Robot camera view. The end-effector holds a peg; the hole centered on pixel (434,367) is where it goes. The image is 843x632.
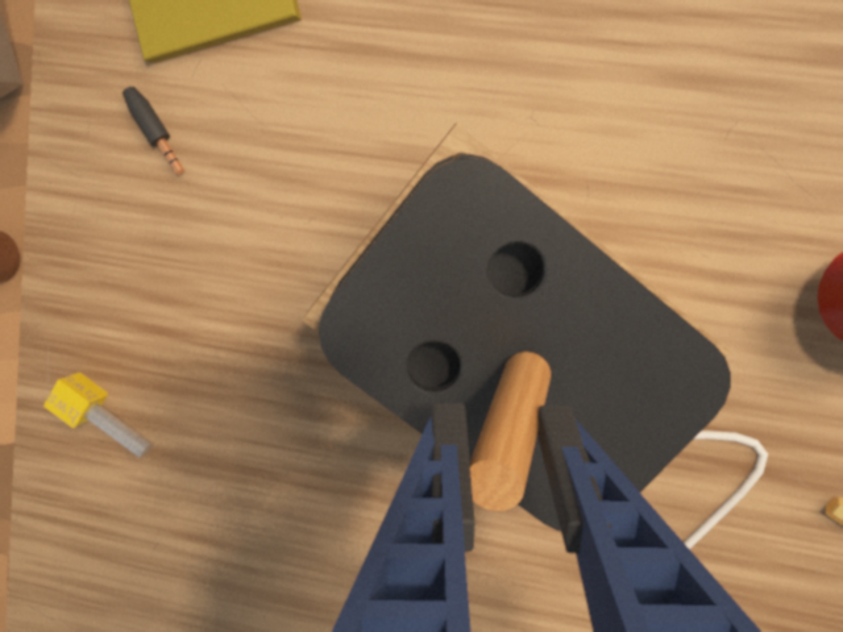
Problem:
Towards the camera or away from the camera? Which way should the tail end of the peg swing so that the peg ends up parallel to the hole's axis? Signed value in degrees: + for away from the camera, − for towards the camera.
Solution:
-3

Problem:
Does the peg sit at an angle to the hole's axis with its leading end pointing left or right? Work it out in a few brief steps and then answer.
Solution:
Leading end at (527, 373)
30 mm back along its center line: (508, 435)
If it were straight, that would be at (546, 423)
The difference has a component of 39.4 px left
At about 4.81 px/mm, that's 39.4 / 4.81 = 8.2 mm
Its tail end leans asin(8.2 / 30) = 16° that way, so its leading end points right
=> Right
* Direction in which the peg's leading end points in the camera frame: [0.26, -0.37, 0.89]
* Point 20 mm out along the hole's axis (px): (435, 397)
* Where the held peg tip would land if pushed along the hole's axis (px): (524, 365)
